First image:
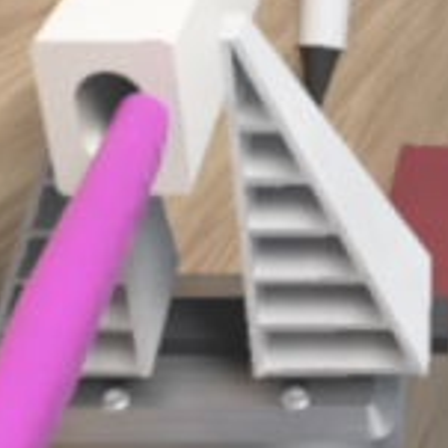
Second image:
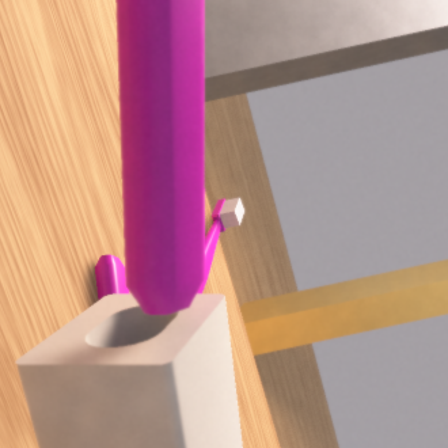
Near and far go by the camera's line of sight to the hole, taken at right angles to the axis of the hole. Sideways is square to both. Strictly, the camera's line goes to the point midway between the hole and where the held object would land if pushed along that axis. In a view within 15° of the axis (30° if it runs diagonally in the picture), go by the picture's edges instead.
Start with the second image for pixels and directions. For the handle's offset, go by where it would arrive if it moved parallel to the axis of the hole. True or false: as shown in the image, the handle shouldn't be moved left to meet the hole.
False

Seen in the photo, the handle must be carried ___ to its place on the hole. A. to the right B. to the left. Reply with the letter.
B

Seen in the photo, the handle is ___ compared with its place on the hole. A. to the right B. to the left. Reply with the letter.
A

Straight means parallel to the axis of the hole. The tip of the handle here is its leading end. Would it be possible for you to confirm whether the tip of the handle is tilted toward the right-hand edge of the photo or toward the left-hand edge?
It is tilted toward the left-hand edge.

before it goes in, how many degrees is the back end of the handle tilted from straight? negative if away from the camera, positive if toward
-5°

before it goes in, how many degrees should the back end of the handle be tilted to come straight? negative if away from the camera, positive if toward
+5°

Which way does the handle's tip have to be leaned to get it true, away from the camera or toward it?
Away
